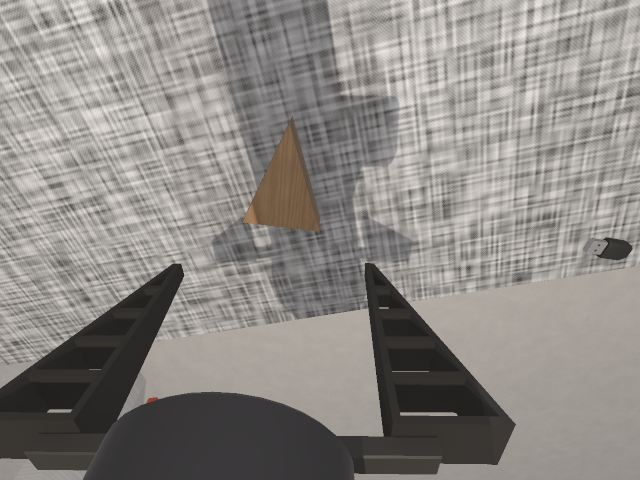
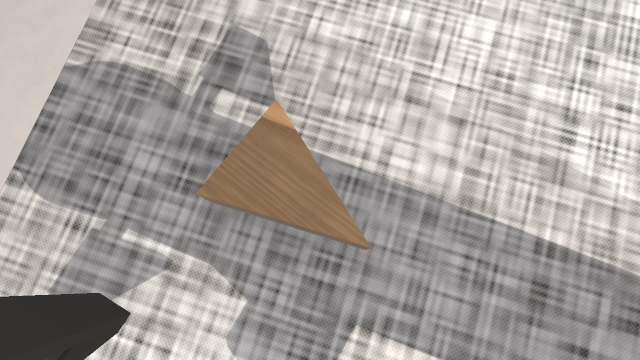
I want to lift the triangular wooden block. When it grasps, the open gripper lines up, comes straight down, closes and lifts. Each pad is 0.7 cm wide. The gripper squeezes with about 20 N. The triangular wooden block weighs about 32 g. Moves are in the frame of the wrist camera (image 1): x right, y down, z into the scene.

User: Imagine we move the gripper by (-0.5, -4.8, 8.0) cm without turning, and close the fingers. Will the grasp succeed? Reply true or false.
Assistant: false

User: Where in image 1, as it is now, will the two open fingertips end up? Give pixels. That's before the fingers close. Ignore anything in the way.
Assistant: (217, 192) and (343, 191)

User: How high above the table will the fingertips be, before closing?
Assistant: 2.7 cm

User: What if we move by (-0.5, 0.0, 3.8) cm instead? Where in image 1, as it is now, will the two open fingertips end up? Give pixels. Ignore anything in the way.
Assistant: (199, 264) and (348, 264)

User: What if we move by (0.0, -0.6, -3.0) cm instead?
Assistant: (155, 260) and (373, 260)

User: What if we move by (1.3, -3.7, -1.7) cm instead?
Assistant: (197, 189) and (398, 188)

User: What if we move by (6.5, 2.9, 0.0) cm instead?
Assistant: (317, 328) and (501, 329)

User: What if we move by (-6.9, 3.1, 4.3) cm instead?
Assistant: (94, 316) and (240, 316)

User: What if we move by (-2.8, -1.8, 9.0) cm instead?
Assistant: (190, 234) and (311, 234)

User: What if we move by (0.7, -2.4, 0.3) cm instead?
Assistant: (200, 220) and (379, 219)
